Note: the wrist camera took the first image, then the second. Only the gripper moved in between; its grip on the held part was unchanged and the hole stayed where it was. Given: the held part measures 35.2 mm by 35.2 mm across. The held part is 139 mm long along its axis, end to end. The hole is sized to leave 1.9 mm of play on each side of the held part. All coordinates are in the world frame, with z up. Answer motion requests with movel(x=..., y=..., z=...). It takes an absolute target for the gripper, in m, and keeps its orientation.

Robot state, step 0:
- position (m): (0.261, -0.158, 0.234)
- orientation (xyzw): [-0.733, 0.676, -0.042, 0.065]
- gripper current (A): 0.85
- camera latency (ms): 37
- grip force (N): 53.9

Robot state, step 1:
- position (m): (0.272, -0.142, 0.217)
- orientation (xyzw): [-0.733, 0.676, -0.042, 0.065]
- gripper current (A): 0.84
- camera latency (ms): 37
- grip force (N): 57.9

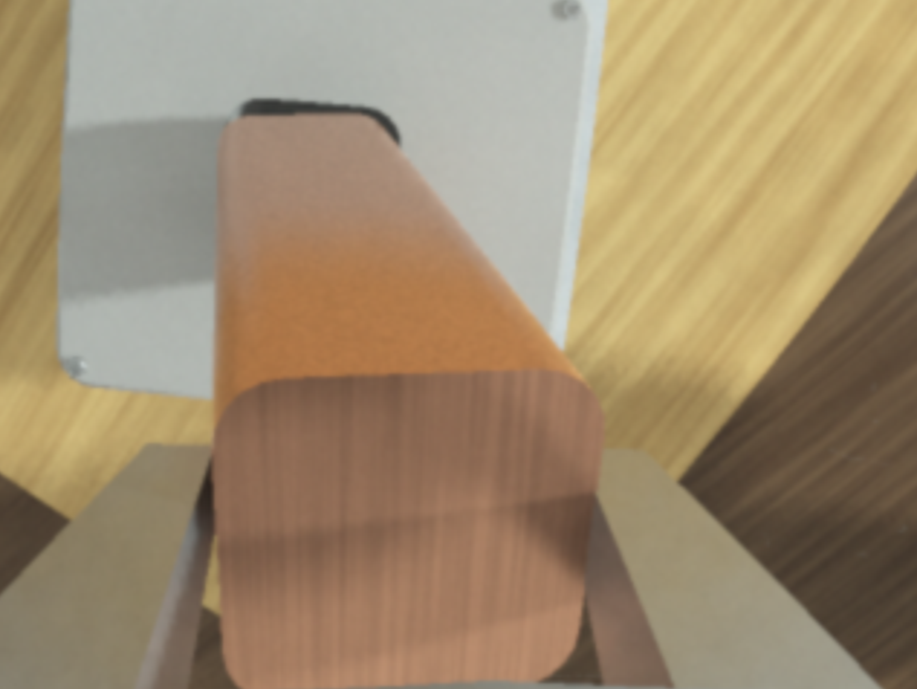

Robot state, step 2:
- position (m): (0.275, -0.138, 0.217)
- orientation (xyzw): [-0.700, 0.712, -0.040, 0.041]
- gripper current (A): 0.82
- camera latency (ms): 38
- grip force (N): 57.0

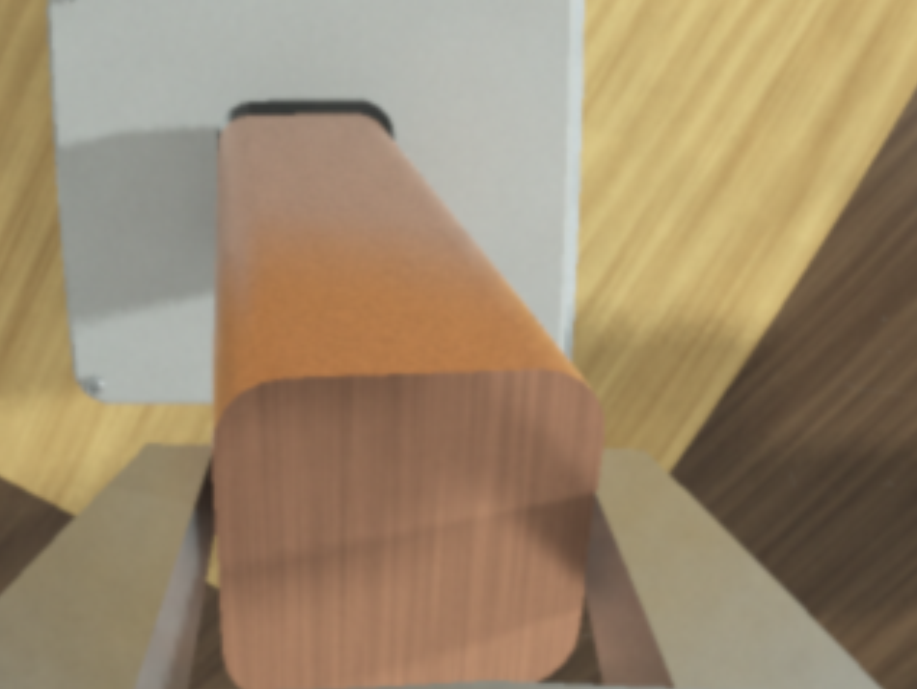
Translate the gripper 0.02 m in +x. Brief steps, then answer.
Now at (0.275, -0.138, 0.217)
Move by (0.020, 0.000, 0.000)
x: 0.275 + 0.020 = 0.295
y: -0.138 + 0.000 = -0.138
z: 0.217 + 0.000 = 0.217
So: movel(x=0.295, y=-0.138, z=0.217)
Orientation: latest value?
[-0.700, 0.712, -0.040, 0.041]
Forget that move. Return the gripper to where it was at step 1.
movel(x=0.272, y=-0.142, z=0.217)
